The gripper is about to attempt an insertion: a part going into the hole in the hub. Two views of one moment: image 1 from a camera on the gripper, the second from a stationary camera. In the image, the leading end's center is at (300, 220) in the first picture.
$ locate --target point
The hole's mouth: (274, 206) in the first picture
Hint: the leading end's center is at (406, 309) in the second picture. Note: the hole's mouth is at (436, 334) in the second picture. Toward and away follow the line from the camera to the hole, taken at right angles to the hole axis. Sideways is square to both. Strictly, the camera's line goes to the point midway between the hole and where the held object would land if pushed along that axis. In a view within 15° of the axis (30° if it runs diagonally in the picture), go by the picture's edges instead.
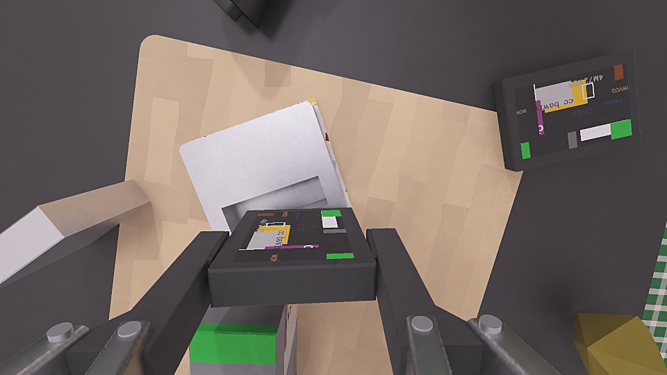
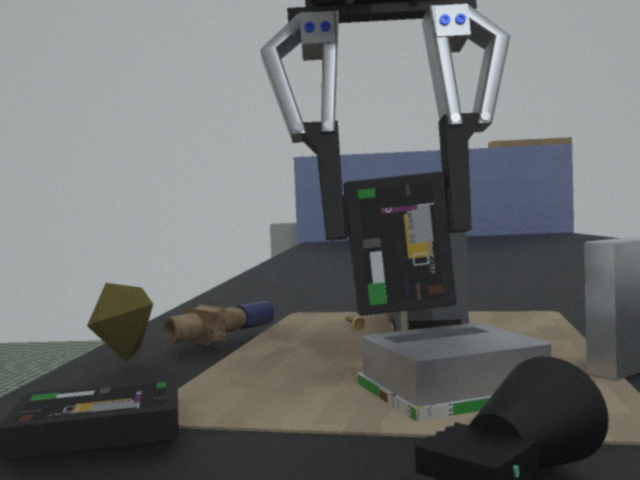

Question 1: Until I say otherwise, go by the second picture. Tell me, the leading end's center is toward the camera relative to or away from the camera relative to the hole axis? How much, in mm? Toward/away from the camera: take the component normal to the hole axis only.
away, 1.7 mm
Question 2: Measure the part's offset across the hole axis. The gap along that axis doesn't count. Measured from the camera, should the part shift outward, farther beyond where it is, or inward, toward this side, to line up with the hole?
Inward
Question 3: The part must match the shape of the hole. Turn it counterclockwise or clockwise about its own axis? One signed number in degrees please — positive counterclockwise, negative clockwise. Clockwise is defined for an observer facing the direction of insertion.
18.0
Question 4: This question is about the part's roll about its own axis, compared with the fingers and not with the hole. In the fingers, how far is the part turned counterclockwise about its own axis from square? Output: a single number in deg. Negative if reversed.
0.0
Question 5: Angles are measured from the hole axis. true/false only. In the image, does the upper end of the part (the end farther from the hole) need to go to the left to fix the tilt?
false
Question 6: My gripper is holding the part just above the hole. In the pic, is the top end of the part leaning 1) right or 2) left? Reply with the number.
2
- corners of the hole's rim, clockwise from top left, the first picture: (221, 208), (318, 175), (328, 204), (232, 235)
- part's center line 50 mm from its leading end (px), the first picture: (296, 262)
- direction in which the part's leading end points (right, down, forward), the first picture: [-0.06, -0.20, 0.98]
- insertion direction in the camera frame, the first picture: [0.01, -0.18, 0.98]
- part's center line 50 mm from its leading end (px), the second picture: (395, 211)
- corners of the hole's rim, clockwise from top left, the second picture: (382, 337), (473, 326), (490, 331), (396, 343)
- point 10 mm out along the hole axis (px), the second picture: (436, 314)
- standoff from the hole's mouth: 12.8 mm
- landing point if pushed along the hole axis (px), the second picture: (407, 334)
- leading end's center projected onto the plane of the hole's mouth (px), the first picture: (302, 214)
